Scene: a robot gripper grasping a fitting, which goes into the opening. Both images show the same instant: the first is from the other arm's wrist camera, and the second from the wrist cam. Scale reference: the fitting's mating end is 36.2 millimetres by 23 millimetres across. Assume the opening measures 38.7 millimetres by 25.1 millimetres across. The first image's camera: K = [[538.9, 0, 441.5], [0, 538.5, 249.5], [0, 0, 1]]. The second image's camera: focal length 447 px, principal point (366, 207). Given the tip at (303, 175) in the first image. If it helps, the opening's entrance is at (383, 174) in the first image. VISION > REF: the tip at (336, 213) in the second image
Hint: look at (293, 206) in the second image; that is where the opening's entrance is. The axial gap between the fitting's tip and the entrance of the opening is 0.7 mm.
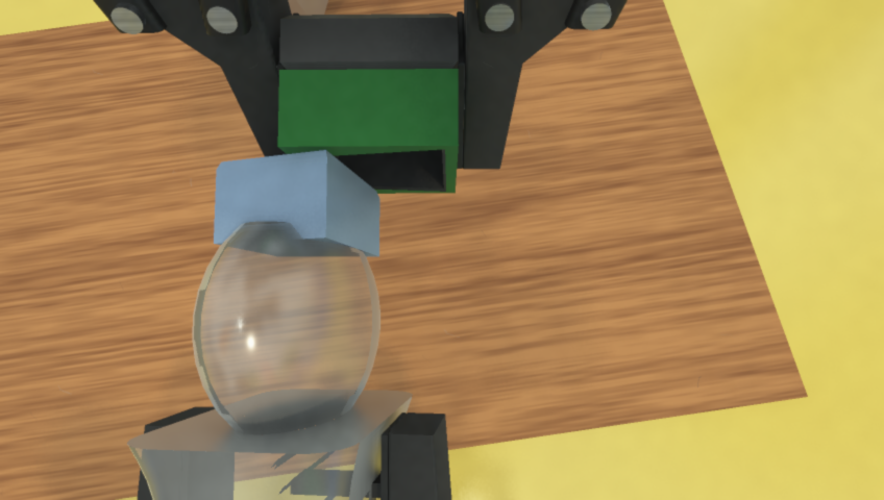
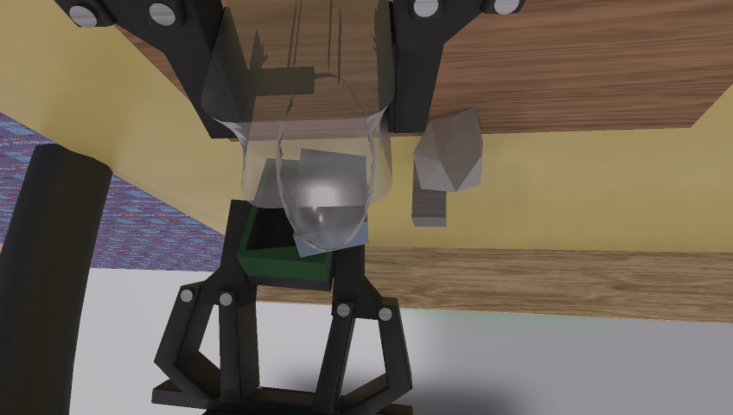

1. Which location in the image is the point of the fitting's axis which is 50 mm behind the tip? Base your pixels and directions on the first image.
(298, 423)
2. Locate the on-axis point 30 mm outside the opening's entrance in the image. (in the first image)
(382, 317)
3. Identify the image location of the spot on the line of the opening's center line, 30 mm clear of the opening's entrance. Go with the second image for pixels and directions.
(278, 151)
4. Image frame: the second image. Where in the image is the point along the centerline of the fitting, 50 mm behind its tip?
(319, 112)
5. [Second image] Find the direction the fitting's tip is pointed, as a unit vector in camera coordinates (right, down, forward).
[0.03, 0.55, 0.83]
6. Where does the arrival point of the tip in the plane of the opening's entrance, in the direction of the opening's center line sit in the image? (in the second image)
(336, 214)
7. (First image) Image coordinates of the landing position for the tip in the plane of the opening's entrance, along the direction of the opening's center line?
(304, 172)
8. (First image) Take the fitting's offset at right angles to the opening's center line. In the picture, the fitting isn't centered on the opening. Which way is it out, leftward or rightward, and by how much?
Leftward, 16 mm
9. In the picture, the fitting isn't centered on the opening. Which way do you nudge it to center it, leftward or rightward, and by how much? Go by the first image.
Rightward, 16 mm
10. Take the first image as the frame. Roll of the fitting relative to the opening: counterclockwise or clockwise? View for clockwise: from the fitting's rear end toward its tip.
counterclockwise
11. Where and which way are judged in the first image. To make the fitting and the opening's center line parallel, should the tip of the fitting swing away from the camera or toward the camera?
toward
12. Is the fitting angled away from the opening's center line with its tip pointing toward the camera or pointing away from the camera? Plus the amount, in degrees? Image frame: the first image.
away, 1.5°
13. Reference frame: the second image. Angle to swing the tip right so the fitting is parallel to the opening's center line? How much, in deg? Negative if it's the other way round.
-0.7
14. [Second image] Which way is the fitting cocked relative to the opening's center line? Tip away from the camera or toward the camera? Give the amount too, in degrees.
away, 1.4°
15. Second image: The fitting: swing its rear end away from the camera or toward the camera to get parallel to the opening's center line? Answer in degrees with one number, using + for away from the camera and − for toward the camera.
1.4
